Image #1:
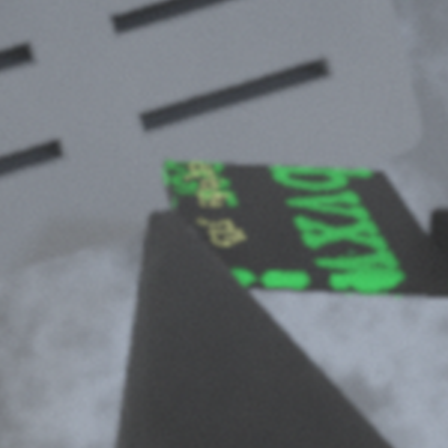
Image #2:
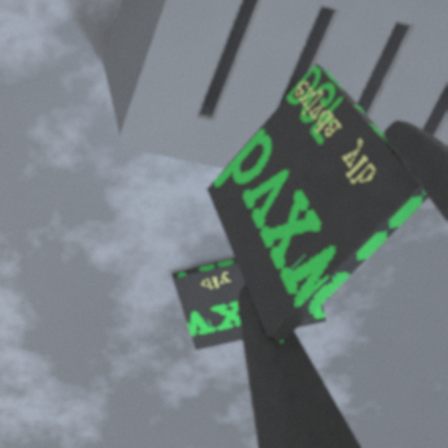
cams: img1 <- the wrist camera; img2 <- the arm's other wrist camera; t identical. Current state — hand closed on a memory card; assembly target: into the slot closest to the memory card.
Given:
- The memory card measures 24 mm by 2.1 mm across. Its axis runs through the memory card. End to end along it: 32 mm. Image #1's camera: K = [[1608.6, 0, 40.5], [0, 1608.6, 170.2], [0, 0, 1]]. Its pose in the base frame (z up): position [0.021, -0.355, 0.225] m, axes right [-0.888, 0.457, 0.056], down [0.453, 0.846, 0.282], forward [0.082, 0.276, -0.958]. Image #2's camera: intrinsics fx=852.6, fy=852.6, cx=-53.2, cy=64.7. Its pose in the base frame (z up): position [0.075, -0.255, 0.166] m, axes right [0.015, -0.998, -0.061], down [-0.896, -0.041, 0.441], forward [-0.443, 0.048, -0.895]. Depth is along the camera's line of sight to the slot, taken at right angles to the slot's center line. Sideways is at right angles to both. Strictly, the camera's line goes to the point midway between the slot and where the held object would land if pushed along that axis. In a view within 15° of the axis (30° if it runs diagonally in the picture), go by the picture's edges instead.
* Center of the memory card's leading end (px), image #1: (272, 173)
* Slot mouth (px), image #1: (235, 95)
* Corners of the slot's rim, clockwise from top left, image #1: (139, 115), (326, 58), (331, 76), (144, 133)
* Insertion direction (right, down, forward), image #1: [-0.06, -0.28, 0.96]
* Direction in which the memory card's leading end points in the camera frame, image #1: [-0.01, -0.31, 0.95]
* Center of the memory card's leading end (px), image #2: (264, 131)
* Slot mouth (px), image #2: (229, 57)
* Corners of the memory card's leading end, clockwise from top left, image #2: (315, 62), (327, 70), (217, 194), (206, 188)
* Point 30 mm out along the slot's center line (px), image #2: (278, 149)
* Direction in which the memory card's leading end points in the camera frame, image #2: [0.06, -0.39, 0.92]
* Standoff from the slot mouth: 27.5 mm
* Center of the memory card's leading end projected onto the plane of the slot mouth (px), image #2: (221, 49)
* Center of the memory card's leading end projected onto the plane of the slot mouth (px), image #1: (230, 111)
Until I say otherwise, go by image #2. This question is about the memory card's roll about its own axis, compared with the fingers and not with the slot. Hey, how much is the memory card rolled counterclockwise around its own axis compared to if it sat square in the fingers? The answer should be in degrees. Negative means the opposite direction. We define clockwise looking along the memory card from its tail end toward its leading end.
-3
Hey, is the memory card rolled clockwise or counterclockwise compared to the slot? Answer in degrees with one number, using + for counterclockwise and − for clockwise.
-20
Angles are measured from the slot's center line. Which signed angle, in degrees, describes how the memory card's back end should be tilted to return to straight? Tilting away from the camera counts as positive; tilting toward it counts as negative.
+3°
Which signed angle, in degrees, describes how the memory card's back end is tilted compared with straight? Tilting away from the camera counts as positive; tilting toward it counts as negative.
-3°
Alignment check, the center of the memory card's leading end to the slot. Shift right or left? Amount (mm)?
Right, 0.5 mm
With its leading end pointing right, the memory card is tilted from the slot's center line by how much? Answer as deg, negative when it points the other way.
-2
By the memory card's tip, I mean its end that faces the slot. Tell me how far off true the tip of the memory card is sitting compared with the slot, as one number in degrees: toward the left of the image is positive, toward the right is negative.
2°
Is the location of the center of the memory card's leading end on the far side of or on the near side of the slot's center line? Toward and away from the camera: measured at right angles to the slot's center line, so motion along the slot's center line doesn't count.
Near side
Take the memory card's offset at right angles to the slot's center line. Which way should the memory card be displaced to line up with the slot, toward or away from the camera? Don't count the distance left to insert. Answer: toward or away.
away
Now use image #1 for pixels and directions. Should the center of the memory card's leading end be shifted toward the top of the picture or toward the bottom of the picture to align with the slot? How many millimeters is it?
Up, 2.0 mm
